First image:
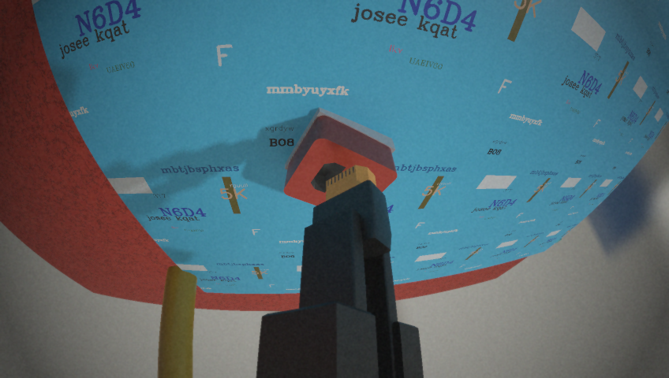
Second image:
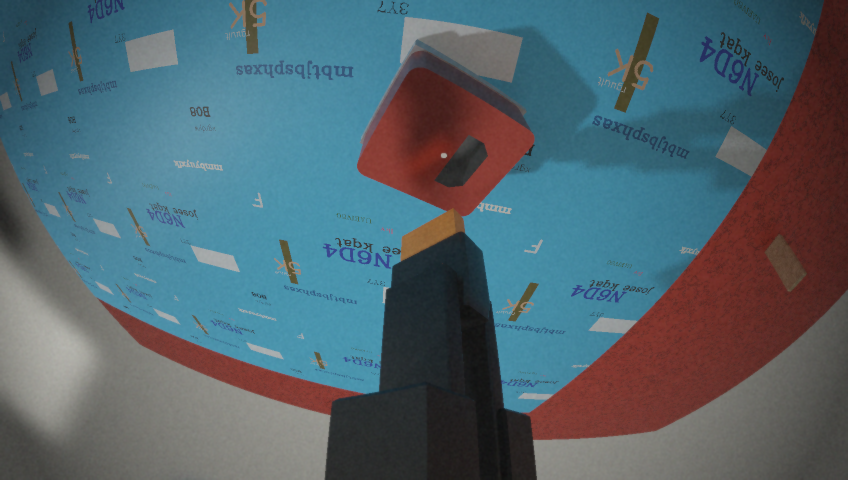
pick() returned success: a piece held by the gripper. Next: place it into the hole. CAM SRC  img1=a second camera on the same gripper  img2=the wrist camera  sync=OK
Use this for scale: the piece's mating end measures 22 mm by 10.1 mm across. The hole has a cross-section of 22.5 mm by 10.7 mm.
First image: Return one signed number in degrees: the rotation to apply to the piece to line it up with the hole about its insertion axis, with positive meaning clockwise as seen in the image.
-22

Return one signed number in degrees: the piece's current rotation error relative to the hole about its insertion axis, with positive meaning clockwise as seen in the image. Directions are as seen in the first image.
22

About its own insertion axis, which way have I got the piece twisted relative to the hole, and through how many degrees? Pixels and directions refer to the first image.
Clockwise, through 22 degrees.

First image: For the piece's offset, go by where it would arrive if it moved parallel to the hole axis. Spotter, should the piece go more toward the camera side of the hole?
No

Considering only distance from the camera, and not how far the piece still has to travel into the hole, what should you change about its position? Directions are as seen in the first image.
Move it farther from the camera

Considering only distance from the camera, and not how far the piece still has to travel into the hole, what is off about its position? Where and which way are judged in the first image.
It is too close to the camera

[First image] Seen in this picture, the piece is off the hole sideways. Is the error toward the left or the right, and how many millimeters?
Toward the right, 10.1 mm

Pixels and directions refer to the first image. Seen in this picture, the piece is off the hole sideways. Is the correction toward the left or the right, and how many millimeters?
Toward the left, 10.1 mm
